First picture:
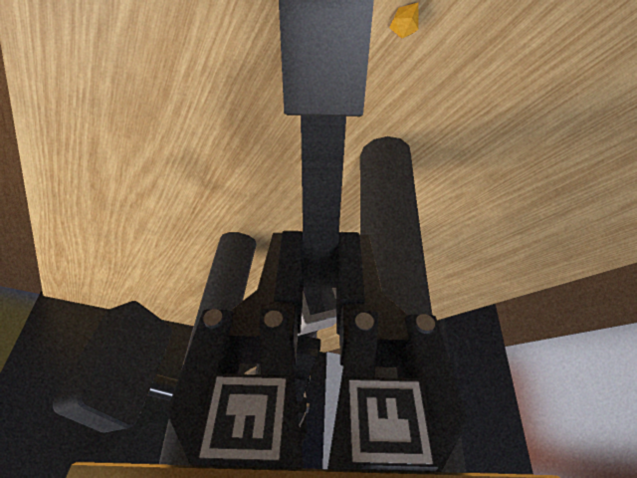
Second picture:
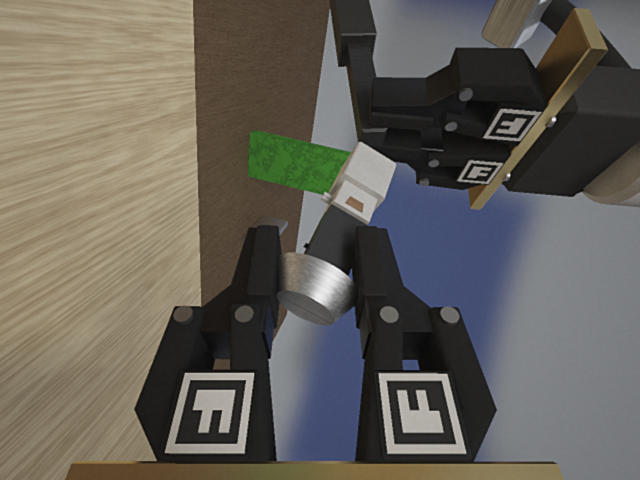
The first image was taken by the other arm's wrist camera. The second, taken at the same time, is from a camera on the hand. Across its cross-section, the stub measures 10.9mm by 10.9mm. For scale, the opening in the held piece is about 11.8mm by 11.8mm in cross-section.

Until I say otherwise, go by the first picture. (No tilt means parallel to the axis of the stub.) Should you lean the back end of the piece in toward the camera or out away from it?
toward
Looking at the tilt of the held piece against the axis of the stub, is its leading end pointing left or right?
right
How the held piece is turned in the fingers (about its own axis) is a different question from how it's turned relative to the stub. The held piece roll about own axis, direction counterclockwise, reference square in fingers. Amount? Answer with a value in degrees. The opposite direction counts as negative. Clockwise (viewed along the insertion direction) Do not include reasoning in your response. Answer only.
-23
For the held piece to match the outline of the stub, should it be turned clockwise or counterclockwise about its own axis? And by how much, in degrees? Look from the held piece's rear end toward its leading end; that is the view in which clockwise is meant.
counterclockwise, 21°
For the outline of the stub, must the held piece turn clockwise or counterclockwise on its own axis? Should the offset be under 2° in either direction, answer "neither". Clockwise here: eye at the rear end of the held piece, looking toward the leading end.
counterclockwise
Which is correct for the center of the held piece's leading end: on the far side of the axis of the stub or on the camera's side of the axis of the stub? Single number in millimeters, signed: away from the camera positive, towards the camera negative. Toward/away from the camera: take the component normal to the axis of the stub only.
4.2
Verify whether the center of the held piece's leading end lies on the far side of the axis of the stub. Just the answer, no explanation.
yes
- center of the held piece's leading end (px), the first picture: (320, 297)
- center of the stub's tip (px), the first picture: (319, 278)
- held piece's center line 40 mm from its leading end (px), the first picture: (302, 321)
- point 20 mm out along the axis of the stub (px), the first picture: (319, 314)
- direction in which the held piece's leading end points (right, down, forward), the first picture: [0.21, -0.45, -0.87]
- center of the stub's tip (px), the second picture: (372, 139)
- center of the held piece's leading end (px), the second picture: (367, 167)
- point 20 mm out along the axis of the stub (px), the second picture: (379, 176)
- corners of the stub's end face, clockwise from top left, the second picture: (364, 132), (385, 131), (381, 146), (361, 147)
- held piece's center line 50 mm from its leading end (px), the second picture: (328, 257)
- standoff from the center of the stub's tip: 14.5 mm
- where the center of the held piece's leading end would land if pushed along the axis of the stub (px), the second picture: (363, 140)
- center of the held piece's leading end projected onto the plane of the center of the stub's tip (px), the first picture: (320, 270)
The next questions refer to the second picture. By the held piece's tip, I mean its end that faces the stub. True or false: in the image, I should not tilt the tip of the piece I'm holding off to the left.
False
